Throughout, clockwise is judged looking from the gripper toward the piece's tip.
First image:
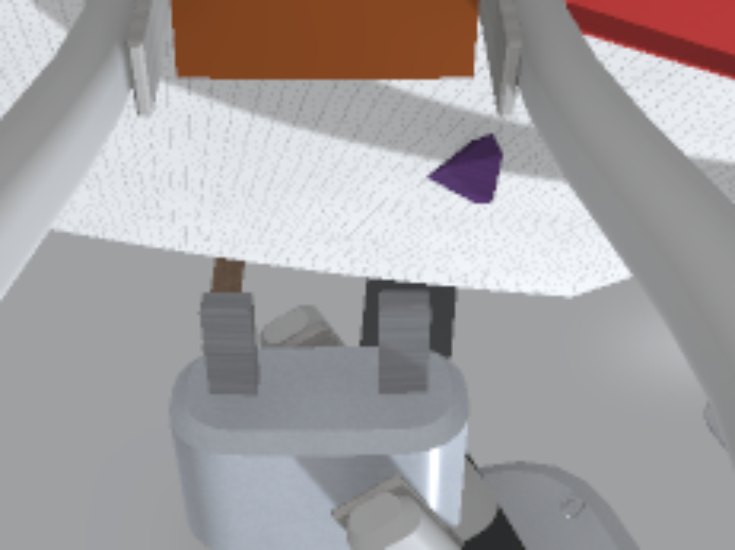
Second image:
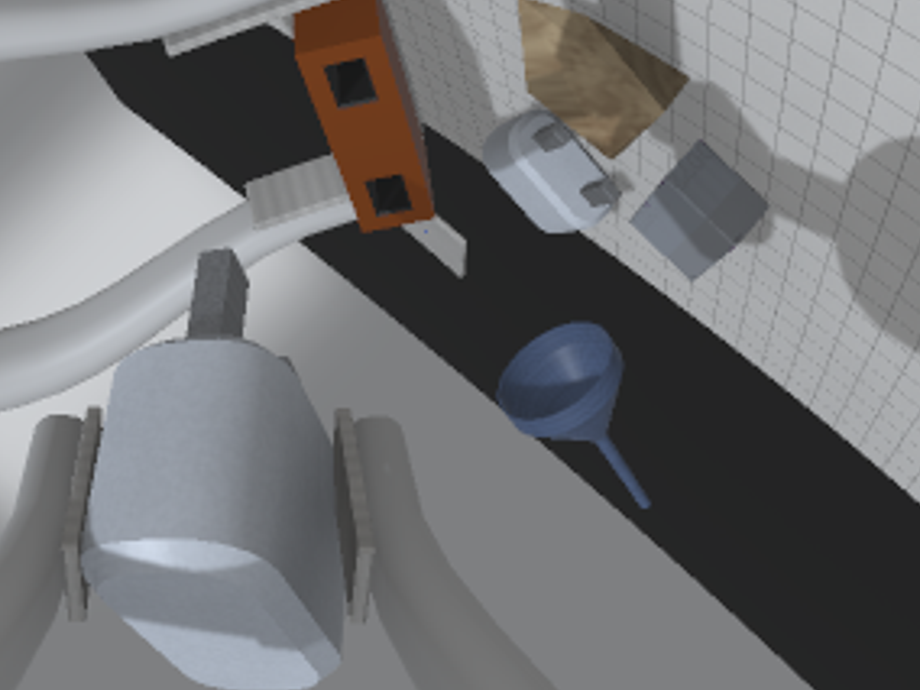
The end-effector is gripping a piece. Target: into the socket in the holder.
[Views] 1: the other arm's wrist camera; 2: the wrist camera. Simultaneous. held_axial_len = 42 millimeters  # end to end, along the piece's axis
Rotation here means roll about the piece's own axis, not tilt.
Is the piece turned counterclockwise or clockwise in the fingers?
counterclockwise
